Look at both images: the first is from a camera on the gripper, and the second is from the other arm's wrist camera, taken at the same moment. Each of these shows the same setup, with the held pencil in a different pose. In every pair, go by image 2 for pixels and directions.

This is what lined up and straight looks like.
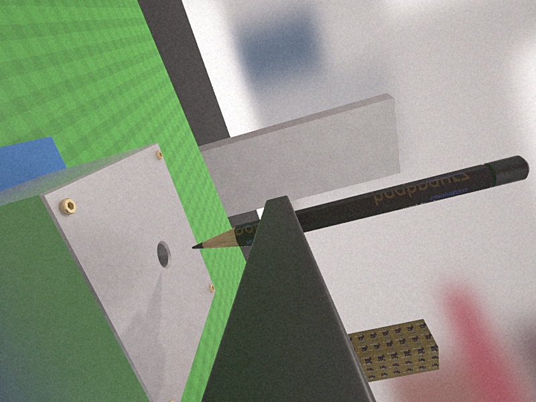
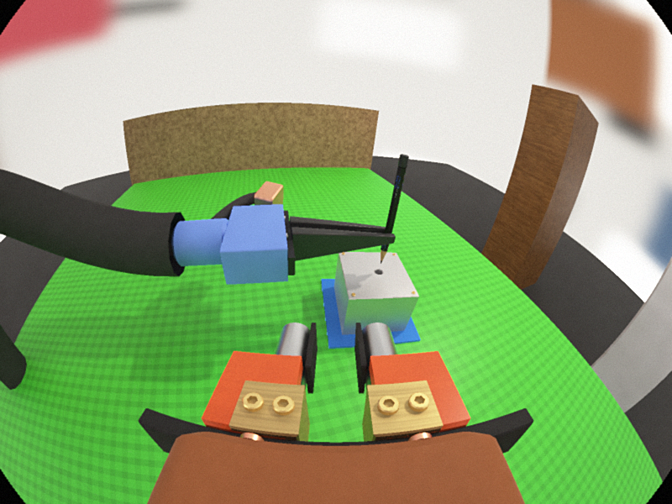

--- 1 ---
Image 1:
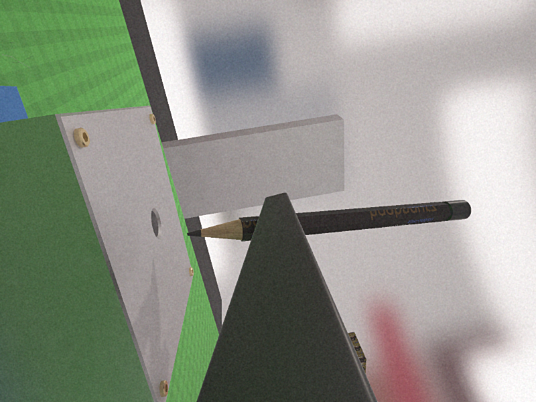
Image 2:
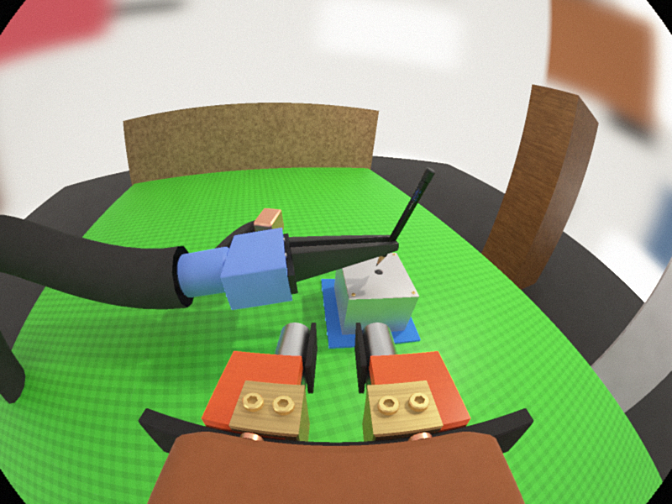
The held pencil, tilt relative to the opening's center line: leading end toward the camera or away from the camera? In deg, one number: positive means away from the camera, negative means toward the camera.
5
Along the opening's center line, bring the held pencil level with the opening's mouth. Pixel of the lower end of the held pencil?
(374, 273)
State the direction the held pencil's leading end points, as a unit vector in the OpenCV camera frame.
[-0.30, 0.70, 0.65]
